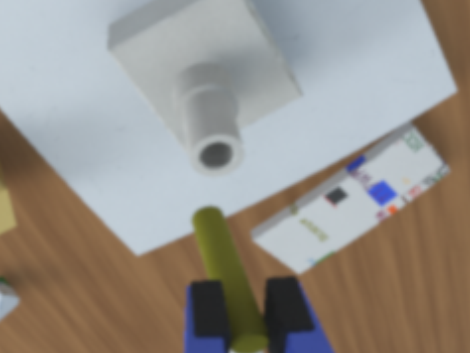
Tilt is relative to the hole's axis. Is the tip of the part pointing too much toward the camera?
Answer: No
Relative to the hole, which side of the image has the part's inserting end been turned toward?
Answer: Left
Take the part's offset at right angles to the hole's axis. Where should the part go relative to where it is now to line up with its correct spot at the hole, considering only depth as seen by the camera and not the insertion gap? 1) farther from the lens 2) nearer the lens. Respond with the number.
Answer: 2
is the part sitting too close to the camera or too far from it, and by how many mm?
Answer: too far from the camera, 1.7 mm
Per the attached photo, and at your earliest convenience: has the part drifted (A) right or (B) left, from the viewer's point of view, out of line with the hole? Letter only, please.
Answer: B
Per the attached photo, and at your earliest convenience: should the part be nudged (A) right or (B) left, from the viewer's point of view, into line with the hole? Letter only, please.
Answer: A
